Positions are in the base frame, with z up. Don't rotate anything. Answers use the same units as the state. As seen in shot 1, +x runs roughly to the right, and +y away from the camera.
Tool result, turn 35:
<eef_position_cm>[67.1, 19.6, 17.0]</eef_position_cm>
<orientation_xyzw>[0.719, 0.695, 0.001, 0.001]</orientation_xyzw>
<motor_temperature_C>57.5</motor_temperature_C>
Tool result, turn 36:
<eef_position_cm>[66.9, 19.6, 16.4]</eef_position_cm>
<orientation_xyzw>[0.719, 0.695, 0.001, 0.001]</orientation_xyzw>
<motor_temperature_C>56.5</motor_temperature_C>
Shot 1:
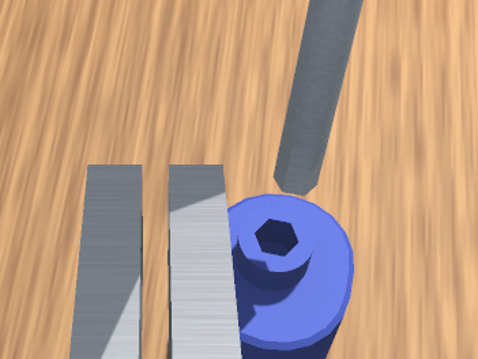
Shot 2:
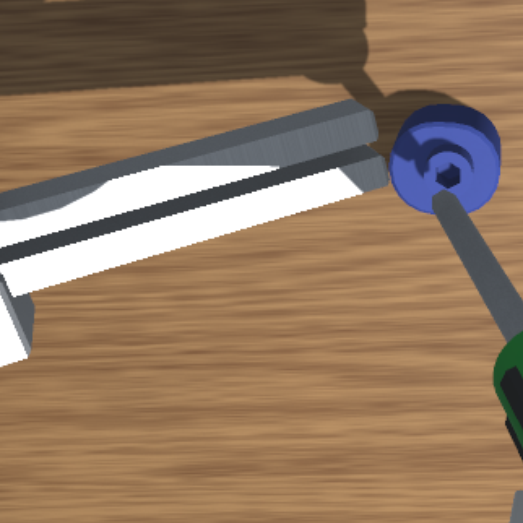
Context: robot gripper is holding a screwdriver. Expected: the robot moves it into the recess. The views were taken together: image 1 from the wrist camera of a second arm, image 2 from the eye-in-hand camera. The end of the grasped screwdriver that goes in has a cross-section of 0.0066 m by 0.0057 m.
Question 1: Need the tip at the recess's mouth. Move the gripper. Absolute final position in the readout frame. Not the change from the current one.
[66.8, 19.6, 14.6]

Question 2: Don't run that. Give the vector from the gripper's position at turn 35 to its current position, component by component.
[-0.2, 0.0, -0.6]
